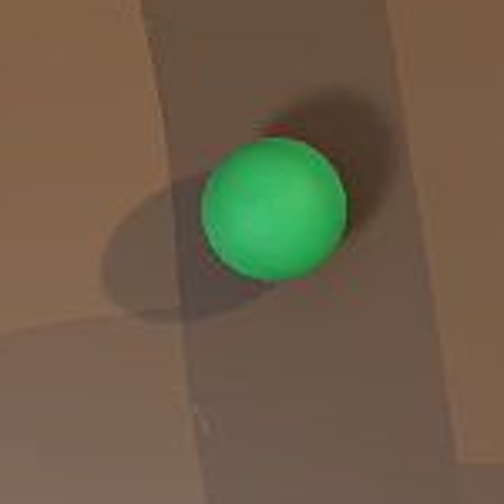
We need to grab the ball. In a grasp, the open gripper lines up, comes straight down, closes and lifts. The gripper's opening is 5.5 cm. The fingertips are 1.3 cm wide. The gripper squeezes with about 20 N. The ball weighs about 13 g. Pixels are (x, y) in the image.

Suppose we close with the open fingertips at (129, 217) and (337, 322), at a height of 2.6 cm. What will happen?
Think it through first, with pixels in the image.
Way in: clear.
The fingers overlap it by 0.5 cm from their tips.
They meet a corner or a slope.
That's too steep for friction to hold.
Answer: It slips out as the fingers close.
